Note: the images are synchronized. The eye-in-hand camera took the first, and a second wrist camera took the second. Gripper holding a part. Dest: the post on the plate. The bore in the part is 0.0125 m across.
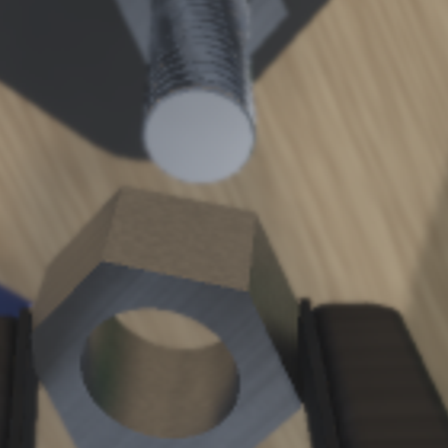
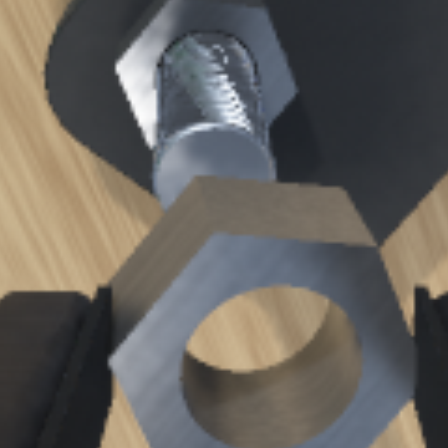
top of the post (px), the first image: (199, 137)
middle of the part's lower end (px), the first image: (174, 289)
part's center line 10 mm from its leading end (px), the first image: (159, 373)
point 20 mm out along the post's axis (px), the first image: (198, 262)
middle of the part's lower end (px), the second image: (249, 297)
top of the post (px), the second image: (214, 181)
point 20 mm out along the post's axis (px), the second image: (221, 281)
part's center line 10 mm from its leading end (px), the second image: (272, 368)
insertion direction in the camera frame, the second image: [-0.07, -0.27, 0.96]
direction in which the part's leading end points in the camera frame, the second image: [-0.17, -0.27, 0.95]
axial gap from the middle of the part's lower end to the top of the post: 23 mm
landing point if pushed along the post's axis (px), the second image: (235, 178)
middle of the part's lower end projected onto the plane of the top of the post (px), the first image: (179, 140)
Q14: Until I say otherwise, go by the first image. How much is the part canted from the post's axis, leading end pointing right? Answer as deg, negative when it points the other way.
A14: 6
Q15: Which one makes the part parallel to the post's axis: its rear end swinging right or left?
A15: right
